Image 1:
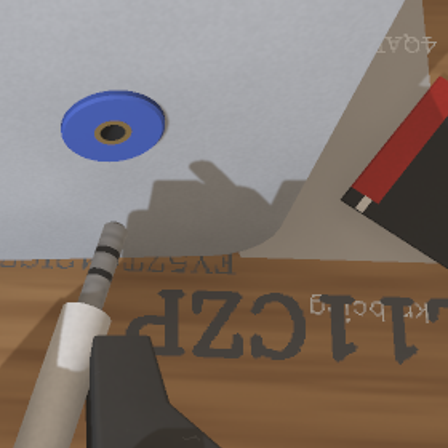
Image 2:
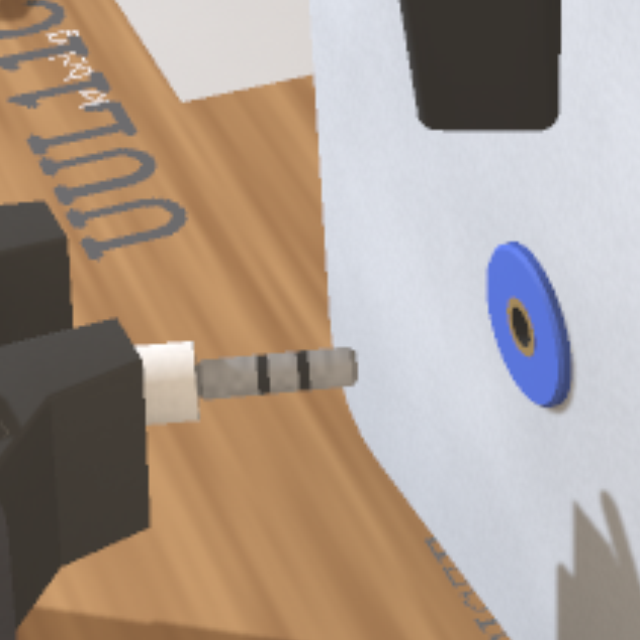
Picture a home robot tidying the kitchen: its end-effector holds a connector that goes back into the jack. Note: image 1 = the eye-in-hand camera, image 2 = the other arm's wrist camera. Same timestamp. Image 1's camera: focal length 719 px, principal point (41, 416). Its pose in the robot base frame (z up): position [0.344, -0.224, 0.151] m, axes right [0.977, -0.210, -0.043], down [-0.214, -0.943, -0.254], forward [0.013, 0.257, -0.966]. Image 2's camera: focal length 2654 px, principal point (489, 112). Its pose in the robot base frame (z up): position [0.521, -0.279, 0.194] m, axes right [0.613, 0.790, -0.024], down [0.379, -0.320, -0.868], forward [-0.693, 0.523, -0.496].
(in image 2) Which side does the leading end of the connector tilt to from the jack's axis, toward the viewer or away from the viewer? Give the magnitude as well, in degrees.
15° toward

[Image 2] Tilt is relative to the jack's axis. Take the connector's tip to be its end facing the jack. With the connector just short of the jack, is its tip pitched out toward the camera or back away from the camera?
Out toward the camera

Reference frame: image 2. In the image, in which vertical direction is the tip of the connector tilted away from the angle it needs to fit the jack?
Down

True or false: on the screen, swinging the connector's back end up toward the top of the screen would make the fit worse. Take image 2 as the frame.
True

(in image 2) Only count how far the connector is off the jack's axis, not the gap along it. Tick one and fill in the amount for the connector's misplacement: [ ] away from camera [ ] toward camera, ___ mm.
Toward camera, 0.7 mm

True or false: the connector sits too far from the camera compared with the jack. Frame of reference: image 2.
False

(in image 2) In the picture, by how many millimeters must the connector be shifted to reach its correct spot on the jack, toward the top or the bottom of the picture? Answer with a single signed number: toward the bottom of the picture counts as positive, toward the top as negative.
+0.8 mm

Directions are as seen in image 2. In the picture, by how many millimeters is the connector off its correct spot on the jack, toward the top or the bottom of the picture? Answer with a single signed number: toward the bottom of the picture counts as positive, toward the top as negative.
-0.8 mm
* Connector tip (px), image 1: (116, 226)
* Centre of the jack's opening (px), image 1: (112, 132)
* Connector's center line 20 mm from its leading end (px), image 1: (73, 354)
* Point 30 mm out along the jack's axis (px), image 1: (118, 321)
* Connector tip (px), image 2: (356, 365)
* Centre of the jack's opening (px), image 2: (521, 327)
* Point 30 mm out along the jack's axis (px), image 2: (207, 419)
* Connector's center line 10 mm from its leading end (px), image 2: (242, 376)
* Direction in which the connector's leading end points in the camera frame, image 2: [0.99, -0.08, 0.10]
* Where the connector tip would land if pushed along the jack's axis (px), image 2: (521, 318)
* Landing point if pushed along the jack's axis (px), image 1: (113, 128)

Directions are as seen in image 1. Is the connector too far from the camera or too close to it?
Too close to the camera, by 1.0 mm.

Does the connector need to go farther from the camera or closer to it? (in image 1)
Farther from the camera, by 1.0 mm.

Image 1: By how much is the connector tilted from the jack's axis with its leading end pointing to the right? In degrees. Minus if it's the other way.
19
